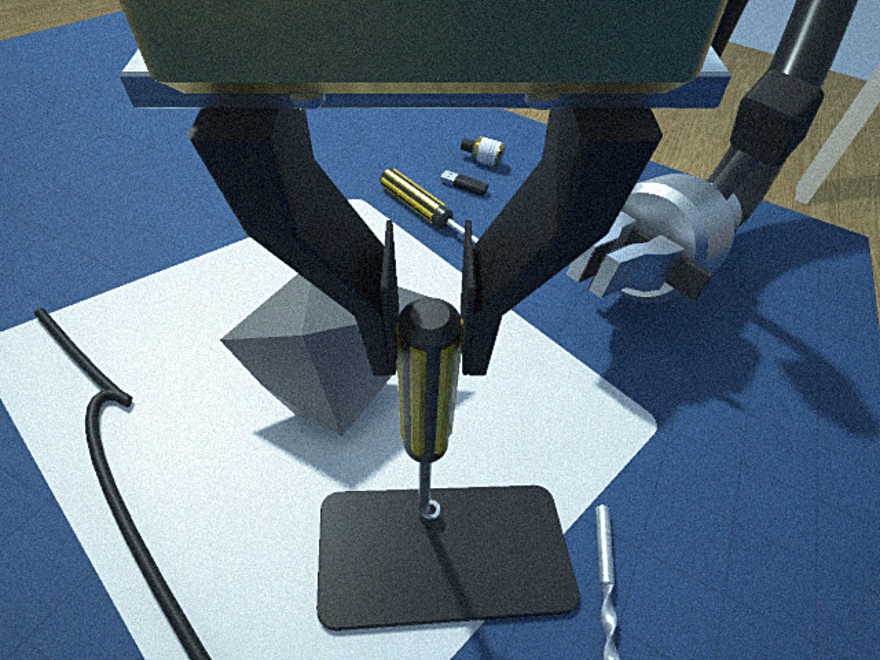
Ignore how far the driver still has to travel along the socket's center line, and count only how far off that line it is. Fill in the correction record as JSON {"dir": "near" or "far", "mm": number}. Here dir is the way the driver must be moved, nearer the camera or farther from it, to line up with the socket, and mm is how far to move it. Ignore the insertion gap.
{"dir": "far", "mm": 1.5}
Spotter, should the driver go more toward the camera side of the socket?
No
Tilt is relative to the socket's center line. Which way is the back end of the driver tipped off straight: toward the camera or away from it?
The back end is tipped toward the camera.
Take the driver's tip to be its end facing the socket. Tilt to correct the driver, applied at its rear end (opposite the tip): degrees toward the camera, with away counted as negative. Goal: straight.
-9°
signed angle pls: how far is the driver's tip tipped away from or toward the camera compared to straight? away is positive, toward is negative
+9°
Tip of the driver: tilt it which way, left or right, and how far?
4° to the left
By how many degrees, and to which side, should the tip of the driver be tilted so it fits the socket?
4° to the left
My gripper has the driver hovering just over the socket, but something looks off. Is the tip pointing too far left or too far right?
Too far right.
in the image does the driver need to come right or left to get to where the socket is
right
